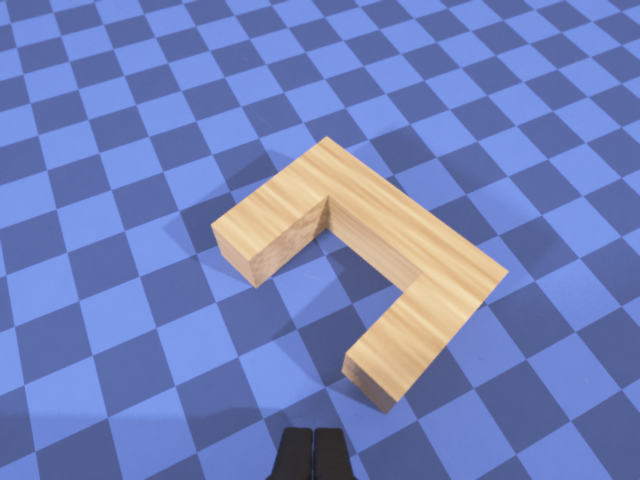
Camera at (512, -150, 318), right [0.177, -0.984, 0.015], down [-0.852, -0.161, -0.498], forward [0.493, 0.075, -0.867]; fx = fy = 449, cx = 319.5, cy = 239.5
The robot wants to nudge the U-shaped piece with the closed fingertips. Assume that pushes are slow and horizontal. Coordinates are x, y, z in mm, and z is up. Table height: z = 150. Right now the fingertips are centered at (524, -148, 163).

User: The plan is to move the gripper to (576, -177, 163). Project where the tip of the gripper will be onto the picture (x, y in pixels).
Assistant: (417, 316)

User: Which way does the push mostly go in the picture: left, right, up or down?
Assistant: up

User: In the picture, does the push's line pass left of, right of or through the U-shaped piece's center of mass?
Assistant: Right of it

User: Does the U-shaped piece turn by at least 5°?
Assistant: Yes

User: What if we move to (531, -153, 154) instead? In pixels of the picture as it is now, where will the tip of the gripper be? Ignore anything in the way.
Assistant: (332, 437)

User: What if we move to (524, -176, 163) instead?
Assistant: (402, 470)

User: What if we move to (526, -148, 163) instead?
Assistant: (314, 446)

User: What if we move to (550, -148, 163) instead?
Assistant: (326, 371)

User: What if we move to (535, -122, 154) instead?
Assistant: (244, 406)
